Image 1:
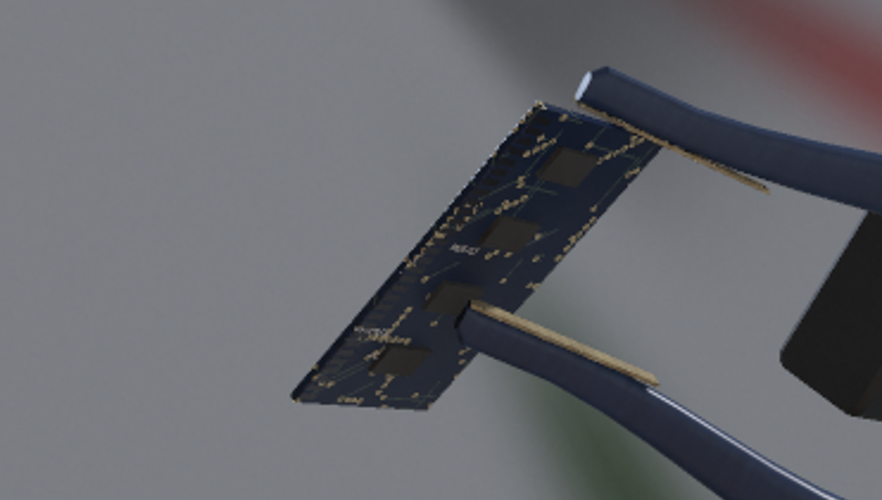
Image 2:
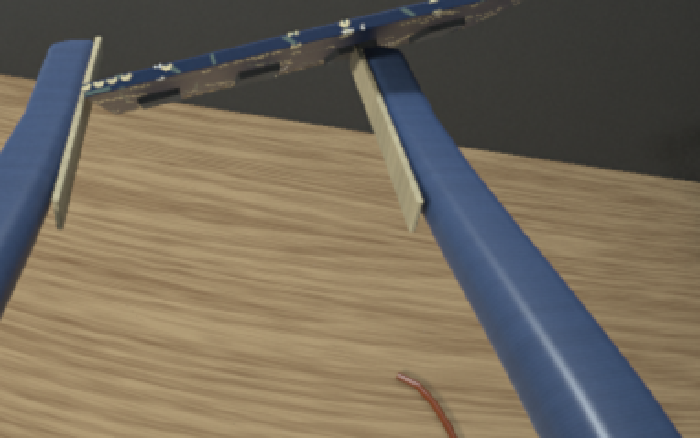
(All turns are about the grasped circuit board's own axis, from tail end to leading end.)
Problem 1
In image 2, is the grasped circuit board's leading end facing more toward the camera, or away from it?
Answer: away

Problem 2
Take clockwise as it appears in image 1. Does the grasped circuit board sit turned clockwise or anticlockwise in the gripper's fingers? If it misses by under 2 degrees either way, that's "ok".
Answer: clockwise

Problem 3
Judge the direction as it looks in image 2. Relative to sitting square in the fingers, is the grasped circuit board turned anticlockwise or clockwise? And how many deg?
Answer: anticlockwise, 15 degrees
